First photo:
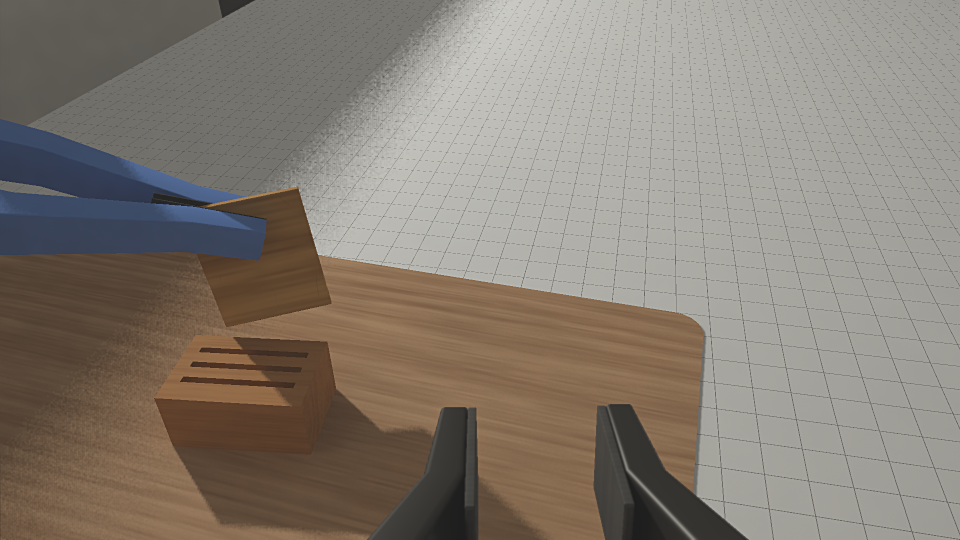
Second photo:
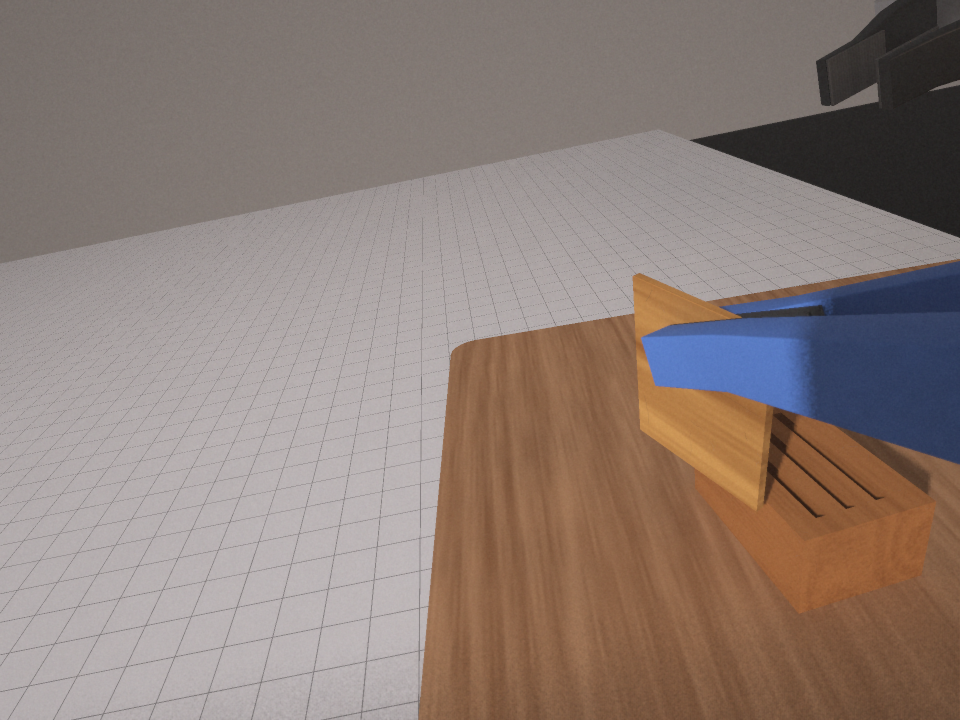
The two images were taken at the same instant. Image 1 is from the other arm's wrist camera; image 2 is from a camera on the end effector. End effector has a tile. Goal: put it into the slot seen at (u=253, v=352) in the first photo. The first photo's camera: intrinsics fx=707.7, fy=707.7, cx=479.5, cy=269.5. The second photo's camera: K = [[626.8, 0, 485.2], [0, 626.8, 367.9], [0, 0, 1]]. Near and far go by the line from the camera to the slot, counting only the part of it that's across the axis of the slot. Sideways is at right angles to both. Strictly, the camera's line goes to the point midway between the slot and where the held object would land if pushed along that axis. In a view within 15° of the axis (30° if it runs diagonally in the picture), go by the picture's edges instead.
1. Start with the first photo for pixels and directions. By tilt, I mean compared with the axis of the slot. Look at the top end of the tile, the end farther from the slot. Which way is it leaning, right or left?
Left

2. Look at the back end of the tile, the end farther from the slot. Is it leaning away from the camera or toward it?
Away

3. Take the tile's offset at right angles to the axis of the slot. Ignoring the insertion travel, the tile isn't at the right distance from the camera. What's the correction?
Bring it closer to the camera.

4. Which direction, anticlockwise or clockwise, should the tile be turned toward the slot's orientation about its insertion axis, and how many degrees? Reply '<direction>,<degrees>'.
clockwise,17.9

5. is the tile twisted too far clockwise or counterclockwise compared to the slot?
counterclockwise

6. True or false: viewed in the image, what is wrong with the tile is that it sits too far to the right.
True

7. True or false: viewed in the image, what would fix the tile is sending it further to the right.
False
